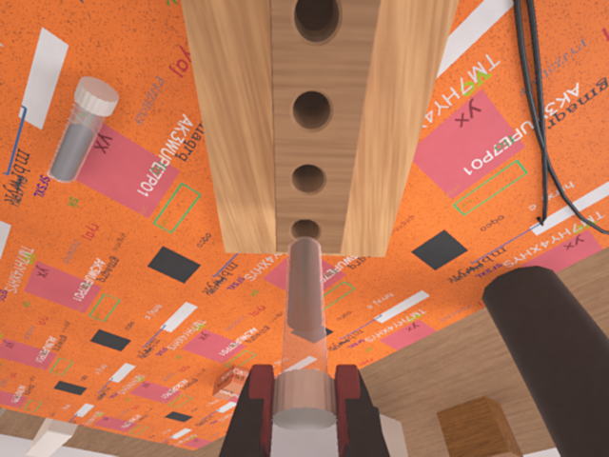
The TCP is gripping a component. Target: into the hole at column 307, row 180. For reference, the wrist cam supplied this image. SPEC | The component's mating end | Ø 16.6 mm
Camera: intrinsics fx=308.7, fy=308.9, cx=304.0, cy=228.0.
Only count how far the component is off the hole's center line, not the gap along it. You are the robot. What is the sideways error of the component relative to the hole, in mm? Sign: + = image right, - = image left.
-2.1 mm
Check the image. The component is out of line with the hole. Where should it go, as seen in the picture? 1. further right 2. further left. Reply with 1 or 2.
1
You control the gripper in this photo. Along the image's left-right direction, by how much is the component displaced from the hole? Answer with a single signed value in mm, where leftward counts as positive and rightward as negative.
+2.1 mm
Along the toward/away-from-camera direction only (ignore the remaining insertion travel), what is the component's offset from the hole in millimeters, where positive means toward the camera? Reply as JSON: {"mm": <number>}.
{"mm": -19.4}
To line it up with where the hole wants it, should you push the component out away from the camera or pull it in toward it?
Pull in
